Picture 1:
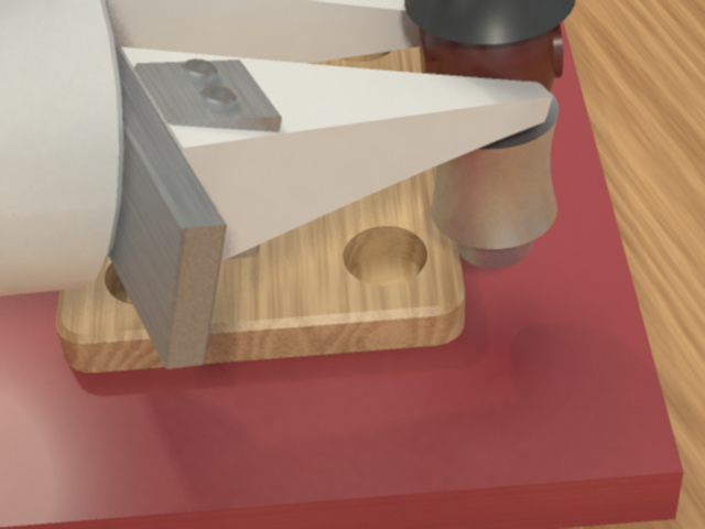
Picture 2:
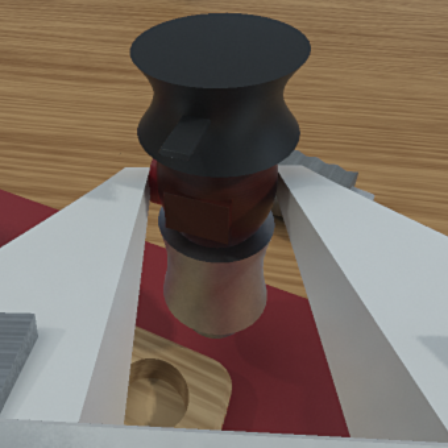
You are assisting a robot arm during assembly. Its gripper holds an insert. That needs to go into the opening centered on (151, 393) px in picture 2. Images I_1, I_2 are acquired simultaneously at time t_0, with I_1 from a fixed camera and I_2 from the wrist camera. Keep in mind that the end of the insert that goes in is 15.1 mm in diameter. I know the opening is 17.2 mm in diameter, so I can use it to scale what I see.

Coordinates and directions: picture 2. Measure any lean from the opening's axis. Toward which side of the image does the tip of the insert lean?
Right

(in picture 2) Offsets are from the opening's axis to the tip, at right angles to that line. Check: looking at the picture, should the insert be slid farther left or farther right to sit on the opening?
Farther left

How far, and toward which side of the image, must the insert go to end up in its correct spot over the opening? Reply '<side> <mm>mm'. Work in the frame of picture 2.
left 12mm

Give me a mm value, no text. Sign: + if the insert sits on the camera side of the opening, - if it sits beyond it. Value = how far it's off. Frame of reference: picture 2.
-19
